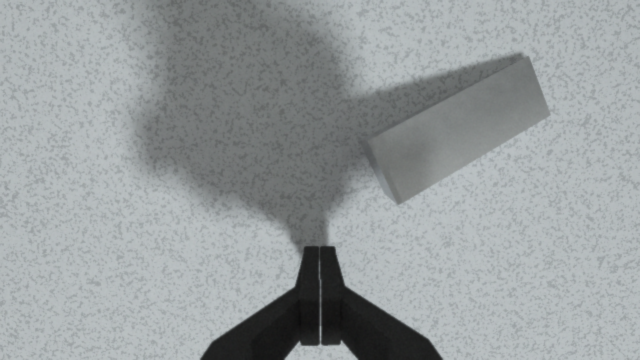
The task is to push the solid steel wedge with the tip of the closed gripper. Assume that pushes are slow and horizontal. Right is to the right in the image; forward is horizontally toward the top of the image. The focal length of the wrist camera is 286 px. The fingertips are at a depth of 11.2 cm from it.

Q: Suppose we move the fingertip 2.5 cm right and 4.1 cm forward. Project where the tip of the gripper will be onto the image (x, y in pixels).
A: [388, 159]

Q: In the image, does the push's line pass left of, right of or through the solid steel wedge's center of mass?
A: Left of it

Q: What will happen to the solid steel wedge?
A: It slides, and turns clockwise by about 10° (seen from above).

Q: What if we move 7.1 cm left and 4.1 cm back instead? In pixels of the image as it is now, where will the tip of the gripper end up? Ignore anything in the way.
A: [146, 358]

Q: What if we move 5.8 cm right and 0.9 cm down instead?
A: [457, 255]

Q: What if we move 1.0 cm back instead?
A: [319, 288]
